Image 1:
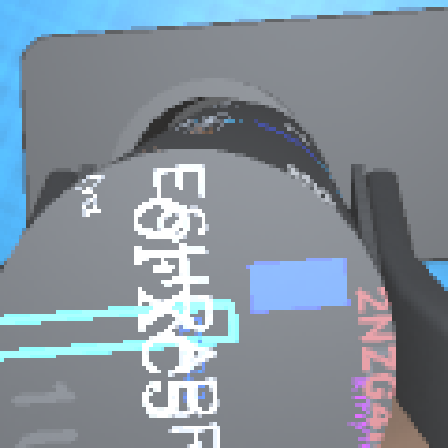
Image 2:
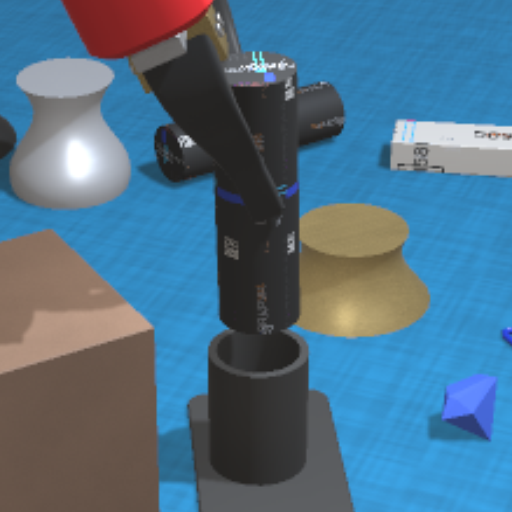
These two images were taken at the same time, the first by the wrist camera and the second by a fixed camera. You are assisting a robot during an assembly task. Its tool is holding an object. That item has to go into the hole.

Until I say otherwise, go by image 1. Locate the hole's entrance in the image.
(212, 183)
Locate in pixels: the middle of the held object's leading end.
(239, 192)
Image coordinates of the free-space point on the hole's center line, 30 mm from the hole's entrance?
(200, 199)
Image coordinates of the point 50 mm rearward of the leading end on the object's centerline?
(223, 245)
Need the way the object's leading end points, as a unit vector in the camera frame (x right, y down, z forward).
[0.00, 0.08, 1.00]
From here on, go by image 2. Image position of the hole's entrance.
(258, 349)
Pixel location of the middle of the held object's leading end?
(259, 313)
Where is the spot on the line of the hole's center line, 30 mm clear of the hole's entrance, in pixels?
(258, 280)
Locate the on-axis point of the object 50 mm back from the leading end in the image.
(256, 191)
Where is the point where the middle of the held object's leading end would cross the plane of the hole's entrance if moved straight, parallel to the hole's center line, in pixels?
(259, 357)
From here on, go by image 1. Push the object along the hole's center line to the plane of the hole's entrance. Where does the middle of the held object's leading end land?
(243, 182)
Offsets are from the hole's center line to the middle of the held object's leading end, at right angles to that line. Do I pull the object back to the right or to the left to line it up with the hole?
left
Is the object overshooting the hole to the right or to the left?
right
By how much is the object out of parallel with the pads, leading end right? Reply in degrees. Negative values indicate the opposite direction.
0.1
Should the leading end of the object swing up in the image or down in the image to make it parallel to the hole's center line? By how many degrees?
Down, 1.6°
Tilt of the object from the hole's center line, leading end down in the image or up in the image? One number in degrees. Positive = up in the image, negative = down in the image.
1.6
